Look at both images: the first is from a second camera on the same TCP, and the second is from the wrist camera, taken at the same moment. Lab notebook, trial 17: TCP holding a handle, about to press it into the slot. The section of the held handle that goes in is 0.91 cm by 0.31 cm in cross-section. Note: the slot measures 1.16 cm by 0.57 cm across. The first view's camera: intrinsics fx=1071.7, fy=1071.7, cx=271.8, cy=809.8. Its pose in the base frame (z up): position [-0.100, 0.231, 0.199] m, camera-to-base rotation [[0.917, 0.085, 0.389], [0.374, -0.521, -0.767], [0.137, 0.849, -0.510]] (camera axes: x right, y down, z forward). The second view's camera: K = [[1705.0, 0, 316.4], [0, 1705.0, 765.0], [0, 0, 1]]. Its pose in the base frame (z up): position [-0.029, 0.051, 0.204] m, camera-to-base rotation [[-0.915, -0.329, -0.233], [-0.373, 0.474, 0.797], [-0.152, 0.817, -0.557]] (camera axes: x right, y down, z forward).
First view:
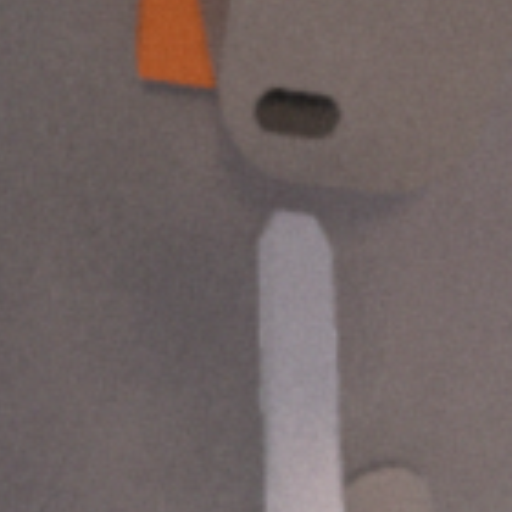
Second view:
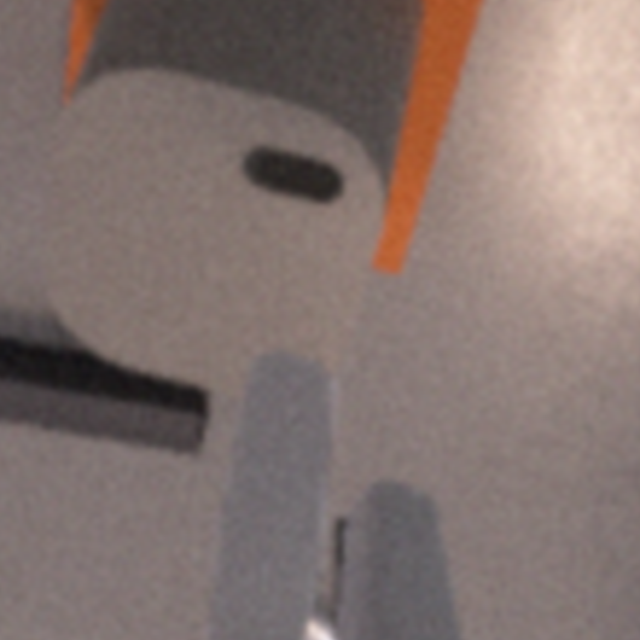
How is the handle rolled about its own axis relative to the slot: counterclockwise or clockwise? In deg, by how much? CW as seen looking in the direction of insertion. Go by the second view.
3° clockwise
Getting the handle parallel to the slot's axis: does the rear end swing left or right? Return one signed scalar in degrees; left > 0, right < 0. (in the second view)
1
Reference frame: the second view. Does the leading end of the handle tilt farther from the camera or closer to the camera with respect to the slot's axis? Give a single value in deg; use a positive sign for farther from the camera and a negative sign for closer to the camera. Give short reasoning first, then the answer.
If it were straight, the handle would be seen about 43° from end-on
It's seen about 22° from end-on
Its rear end leans 43 - 22 = 21° closer to the camera, so its leading end points farther from the camera
Answer: 21
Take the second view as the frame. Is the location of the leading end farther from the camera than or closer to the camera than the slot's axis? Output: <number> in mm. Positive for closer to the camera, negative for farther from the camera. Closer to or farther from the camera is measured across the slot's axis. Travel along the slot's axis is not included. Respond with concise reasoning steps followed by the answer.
The second view: leading end at (294, 363), slot at (293, 175)
The first view: leading end at (294, 218), slot at (297, 114)
Let g be the gap along the axis, d the offset away from the second view's camera, and s the offset to the right in the second view
s ≈ 4.9 mm
In the second view it looks 17.4 mm out along the axis: 0.61 g + 0.79 d - 0.02 s = 17.4
In the first view it looks 9.7 mm out along the axis: 0.46 g - 0.77 d - 0.44 s = 9.7
Solving: g = 27.4 mm, d = 1.0 mm
Answer: -1.0
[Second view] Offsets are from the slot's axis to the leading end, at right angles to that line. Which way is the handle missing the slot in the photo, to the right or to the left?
It's missing it to the right.
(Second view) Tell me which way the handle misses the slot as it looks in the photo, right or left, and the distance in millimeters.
Right, 4.9 millimeters
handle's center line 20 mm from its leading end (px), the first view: (299, 372)
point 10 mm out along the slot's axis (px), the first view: (308, 154)
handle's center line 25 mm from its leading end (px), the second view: (280, 467)
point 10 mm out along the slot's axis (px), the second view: (278, 234)
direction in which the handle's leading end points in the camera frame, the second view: [0.04, -0.57, 0.82]
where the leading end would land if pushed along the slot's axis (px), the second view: (334, 194)
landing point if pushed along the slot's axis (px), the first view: (263, 101)
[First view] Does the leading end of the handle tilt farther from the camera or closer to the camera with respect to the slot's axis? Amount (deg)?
19° closer
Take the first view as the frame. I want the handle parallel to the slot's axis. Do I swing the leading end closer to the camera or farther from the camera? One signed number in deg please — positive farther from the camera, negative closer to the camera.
19
